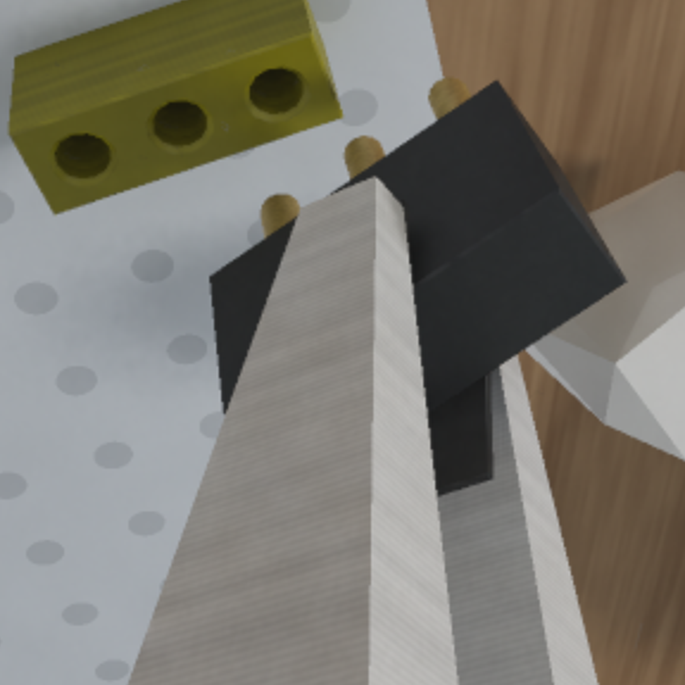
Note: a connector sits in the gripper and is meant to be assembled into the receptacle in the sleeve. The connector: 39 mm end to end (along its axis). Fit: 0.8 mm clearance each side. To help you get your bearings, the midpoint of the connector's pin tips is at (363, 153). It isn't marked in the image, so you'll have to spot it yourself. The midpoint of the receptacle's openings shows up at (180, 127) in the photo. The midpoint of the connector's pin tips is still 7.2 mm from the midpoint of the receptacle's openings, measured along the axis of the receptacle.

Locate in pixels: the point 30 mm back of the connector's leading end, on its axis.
(409, 293)
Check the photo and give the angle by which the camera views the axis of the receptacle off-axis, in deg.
33°
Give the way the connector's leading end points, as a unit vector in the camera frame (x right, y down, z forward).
[-0.20, -0.46, 0.87]
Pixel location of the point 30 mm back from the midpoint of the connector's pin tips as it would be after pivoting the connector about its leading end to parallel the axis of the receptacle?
(411, 322)
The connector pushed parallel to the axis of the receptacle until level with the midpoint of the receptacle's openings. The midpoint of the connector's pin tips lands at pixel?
(354, 120)
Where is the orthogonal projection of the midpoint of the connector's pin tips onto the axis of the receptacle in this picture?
(183, 161)
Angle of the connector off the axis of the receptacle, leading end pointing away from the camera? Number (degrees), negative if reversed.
7
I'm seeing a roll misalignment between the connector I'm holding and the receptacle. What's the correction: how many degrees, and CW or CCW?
17° CW
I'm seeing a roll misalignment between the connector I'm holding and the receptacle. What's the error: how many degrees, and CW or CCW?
17° CCW
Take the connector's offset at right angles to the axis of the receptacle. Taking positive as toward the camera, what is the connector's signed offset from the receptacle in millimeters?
-3.5 mm
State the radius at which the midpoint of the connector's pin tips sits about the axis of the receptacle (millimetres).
20.7 mm
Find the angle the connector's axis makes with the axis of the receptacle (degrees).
7°
